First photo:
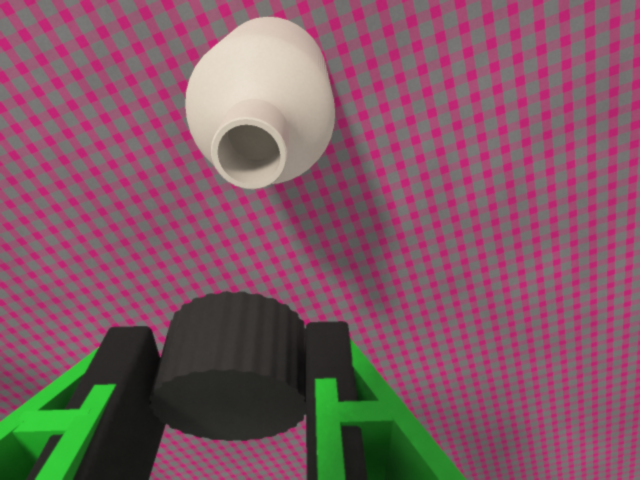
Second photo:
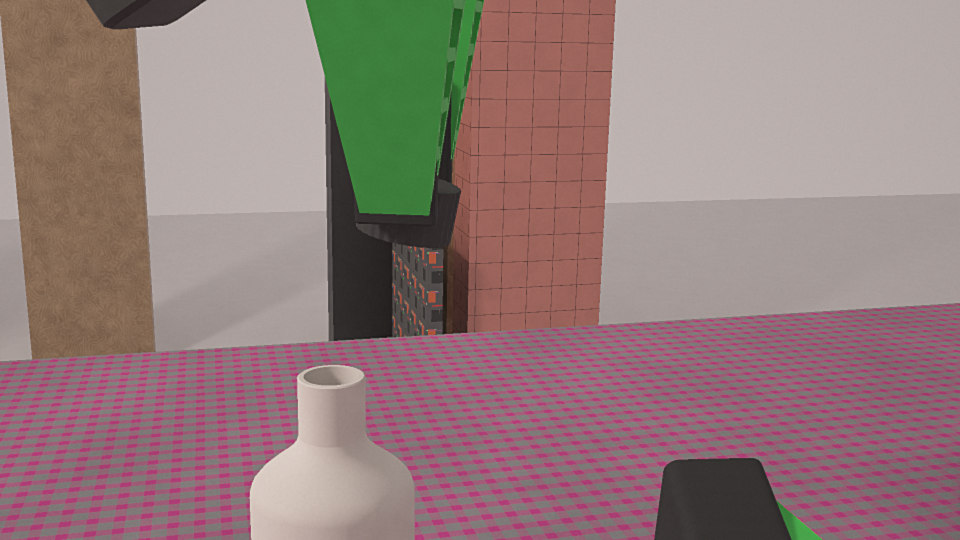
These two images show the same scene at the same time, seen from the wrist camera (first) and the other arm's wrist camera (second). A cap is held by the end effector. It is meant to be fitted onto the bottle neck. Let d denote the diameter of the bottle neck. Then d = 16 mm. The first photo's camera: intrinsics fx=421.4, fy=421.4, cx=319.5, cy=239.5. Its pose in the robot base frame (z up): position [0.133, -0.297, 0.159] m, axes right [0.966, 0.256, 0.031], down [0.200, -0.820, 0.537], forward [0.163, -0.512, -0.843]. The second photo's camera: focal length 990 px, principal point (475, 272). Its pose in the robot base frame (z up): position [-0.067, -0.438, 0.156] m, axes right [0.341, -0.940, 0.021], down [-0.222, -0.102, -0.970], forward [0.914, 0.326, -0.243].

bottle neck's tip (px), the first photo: (249, 155)
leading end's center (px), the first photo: (239, 334)
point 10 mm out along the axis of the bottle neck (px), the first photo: (243, 174)
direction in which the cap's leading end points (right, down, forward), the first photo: [-0.03, -0.68, 0.73]
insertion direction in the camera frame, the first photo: [-0.03, -0.54, 0.84]
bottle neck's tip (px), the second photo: (331, 375)
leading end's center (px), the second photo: (403, 233)
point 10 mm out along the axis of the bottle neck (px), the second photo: (330, 335)
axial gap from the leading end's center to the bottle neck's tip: 34.9 mm
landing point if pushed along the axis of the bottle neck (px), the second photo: (402, 378)
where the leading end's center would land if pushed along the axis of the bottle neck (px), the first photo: (259, 225)

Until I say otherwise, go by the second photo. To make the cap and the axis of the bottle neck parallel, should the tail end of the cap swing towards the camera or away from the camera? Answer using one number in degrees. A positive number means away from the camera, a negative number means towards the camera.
2

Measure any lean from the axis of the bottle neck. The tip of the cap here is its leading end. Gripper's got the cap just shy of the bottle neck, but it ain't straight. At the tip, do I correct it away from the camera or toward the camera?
Toward

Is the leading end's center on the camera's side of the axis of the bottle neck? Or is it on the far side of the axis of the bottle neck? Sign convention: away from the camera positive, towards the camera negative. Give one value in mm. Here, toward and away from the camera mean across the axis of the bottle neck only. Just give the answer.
-2.6

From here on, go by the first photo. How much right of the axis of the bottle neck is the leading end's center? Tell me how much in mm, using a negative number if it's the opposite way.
5.5

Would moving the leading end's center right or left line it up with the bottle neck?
left
